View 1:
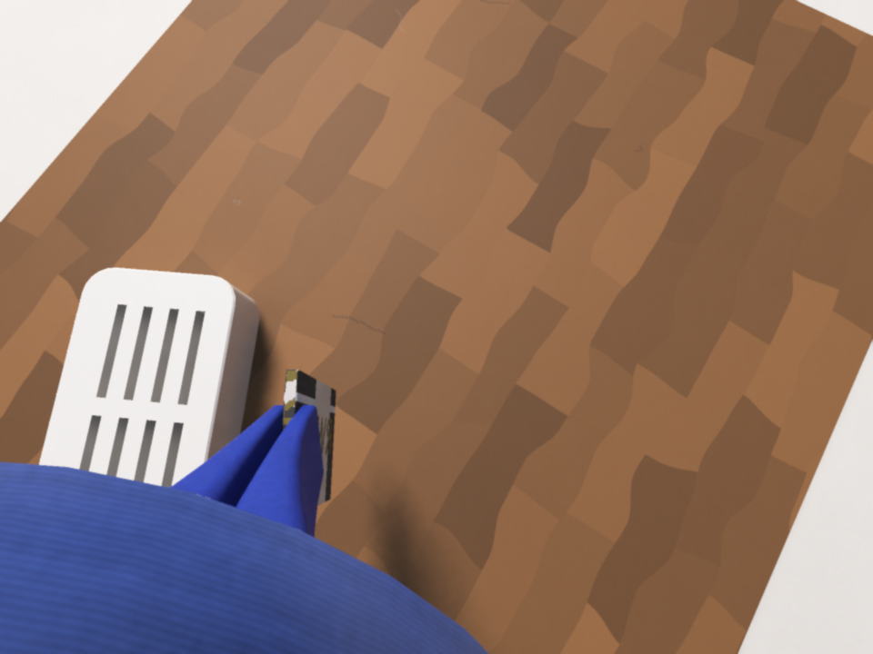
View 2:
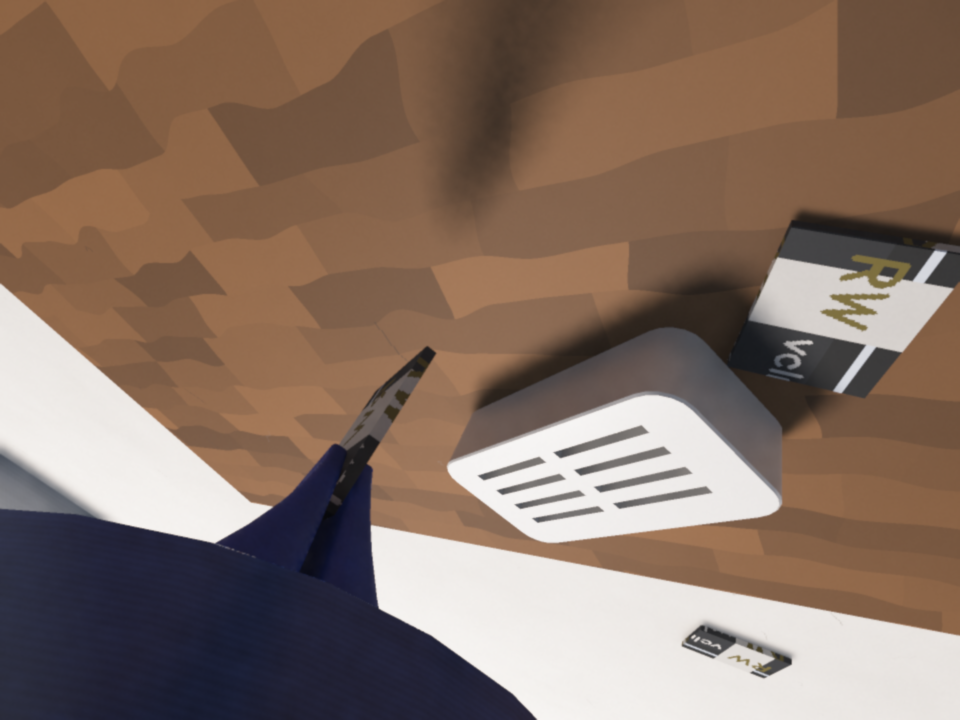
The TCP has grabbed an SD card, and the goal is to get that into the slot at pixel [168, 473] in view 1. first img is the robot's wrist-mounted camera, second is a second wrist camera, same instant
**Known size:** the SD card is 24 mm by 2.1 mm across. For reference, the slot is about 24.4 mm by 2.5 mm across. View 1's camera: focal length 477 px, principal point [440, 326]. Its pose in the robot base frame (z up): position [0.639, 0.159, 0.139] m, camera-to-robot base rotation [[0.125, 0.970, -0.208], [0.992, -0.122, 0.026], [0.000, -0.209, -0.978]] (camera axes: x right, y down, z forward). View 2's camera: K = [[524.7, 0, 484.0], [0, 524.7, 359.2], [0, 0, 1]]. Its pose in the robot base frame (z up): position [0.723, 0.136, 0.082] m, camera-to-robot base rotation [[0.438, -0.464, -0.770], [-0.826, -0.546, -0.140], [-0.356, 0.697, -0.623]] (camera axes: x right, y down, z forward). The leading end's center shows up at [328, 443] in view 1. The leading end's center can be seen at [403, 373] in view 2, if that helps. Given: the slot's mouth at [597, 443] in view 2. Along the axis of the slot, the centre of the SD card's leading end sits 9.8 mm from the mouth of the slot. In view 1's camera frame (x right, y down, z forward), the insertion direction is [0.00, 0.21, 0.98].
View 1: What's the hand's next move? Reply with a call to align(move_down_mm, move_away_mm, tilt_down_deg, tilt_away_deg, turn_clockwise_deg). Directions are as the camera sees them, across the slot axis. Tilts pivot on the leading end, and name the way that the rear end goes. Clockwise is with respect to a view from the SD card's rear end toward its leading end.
align(1.2, 41.6, 2, 1, 5)
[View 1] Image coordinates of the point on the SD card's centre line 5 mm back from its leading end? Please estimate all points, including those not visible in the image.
[324, 443]
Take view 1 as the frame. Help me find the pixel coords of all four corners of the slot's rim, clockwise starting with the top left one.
[173, 422], [183, 422], [163, 526], [153, 525]
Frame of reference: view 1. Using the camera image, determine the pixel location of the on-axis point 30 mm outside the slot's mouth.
[77, 488]
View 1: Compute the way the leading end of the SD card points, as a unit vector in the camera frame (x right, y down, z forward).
[-0.01, 0.24, 0.97]
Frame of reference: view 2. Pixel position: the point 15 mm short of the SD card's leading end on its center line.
[362, 435]
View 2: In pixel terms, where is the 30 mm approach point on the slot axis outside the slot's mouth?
[558, 581]
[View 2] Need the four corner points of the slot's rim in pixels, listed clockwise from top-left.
[552, 452], [641, 424], [649, 432], [560, 458]
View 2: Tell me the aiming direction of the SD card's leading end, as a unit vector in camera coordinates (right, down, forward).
[0.38, -0.70, 0.60]
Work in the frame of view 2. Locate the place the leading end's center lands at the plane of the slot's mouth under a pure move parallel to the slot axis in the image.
[425, 338]
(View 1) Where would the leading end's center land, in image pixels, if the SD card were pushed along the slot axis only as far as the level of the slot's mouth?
[338, 442]
